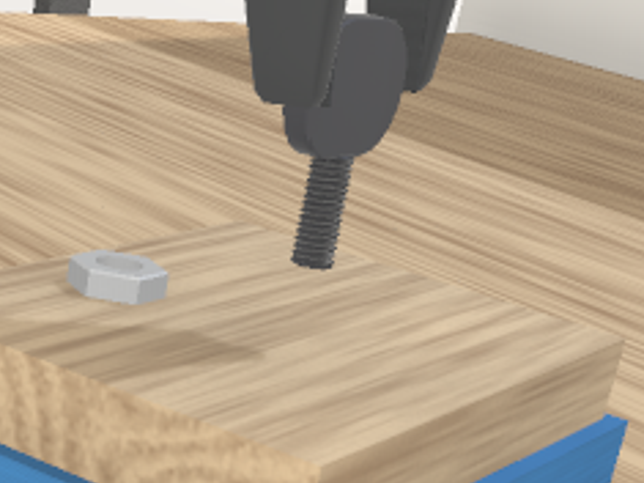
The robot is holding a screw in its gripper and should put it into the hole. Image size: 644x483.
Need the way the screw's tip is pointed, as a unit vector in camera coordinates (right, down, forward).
[-0.14, 0.91, 0.40]
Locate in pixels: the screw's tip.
(311, 264)
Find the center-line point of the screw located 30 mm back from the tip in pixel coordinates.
(357, 36)
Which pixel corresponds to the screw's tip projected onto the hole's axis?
(128, 209)
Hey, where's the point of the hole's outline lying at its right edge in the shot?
(143, 267)
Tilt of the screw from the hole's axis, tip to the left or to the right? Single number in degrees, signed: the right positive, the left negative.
0
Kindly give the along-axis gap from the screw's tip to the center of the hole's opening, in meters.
0.0079 m
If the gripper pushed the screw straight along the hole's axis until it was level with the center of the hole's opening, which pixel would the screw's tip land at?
(299, 320)
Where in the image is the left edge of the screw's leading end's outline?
(290, 260)
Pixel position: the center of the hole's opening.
(119, 263)
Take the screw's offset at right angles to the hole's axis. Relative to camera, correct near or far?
Far
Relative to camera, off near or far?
Near
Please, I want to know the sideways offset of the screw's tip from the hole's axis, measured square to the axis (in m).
0.0302 m
